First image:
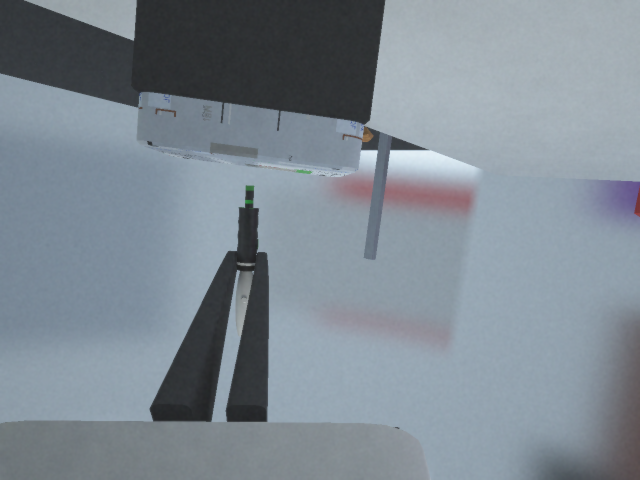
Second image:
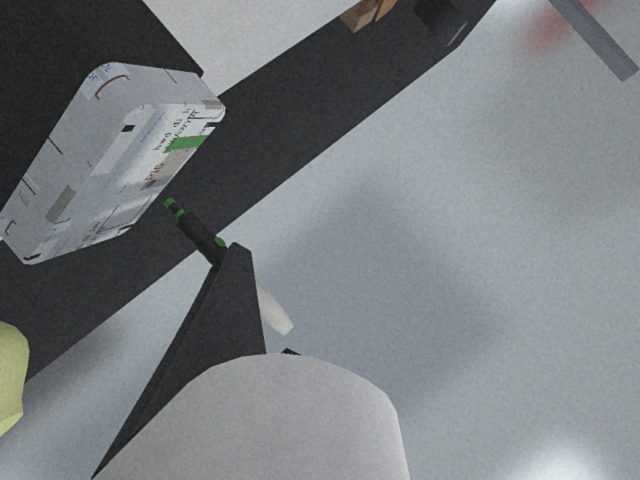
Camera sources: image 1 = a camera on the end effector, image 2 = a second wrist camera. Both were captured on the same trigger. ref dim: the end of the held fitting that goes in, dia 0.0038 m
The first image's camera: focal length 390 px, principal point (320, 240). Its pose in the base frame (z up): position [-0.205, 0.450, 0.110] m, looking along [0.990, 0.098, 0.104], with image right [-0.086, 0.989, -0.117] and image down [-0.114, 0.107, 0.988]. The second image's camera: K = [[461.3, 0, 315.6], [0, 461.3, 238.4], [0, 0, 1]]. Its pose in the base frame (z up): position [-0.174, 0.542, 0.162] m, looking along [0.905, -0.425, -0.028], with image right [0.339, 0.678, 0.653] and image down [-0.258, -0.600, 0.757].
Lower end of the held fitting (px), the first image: (250, 185)
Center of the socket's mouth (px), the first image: (252, 165)
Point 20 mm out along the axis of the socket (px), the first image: (248, 209)
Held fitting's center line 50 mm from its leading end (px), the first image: (245, 293)
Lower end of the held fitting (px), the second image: (167, 200)
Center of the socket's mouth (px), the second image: (151, 183)
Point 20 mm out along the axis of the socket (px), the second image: (183, 222)
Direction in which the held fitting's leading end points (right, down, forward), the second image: [-0.69, -0.72, 0.05]
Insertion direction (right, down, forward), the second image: [-0.65, -0.76, 0.03]
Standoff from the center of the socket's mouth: 9 mm
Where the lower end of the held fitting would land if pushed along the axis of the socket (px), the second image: (153, 183)
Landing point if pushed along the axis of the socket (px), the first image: (252, 165)

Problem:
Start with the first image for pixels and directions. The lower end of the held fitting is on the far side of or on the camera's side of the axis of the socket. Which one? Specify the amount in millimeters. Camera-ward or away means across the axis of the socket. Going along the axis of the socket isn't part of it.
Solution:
Far side, 2 mm

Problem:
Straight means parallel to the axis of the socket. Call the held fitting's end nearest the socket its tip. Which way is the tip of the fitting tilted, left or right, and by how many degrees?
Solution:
Left, 3.1 degrees

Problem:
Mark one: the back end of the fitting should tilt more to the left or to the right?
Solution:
left
